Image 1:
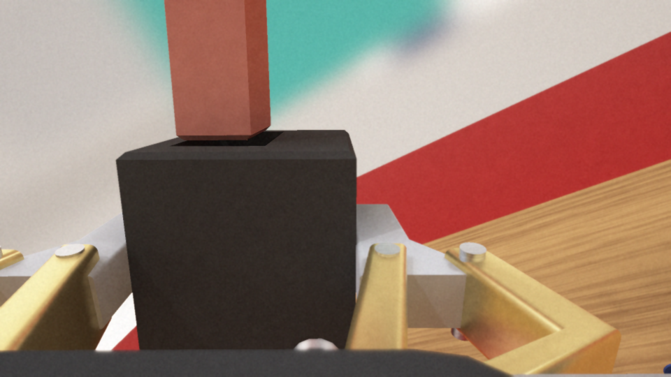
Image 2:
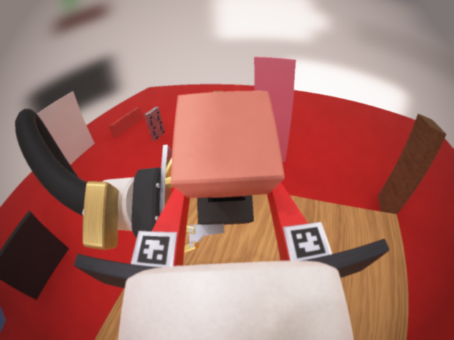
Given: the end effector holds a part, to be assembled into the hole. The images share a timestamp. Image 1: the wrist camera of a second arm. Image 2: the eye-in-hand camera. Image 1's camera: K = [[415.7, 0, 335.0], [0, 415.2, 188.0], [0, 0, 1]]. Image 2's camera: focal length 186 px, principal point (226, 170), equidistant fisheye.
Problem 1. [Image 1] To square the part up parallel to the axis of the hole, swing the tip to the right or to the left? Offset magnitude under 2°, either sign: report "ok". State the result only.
ok
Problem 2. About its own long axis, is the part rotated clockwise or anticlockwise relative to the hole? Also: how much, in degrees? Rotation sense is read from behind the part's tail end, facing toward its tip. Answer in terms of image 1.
0.0°
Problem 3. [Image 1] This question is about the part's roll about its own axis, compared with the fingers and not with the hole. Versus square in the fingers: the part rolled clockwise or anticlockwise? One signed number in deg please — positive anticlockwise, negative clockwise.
0.0
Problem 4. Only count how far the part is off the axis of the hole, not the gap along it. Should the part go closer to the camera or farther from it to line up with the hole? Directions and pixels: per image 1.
Closer
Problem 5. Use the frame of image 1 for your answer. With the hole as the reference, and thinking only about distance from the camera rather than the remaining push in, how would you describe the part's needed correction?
Closer to the camera
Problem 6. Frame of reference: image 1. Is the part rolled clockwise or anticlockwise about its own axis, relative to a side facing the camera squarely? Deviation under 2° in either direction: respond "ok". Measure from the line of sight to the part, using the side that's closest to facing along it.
clockwise
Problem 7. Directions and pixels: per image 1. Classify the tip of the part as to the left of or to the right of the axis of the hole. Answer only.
left
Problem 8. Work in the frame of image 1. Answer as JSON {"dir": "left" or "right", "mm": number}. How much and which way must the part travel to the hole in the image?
{"dir": "right", "mm": 1.2}
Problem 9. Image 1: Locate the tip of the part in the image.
(230, 134)
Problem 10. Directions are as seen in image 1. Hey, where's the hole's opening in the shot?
(235, 137)
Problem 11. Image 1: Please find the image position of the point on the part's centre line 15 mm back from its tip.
(226, 73)
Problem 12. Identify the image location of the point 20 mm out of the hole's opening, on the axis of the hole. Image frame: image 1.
(230, 54)
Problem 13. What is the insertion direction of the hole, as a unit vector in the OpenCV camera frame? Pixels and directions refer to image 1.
[0.00, 0.97, 0.23]
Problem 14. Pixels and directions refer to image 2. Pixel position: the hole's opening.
(226, 190)
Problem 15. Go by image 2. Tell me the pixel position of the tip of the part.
(228, 188)
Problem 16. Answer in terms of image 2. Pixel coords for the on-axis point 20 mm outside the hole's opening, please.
(225, 184)
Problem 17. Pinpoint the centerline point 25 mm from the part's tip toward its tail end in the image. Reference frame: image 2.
(227, 180)
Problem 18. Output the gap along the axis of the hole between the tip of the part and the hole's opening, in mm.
0.7
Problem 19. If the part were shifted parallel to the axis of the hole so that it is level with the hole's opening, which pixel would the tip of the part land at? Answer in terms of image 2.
(228, 188)
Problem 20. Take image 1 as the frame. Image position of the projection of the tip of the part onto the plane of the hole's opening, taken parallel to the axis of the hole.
(230, 137)
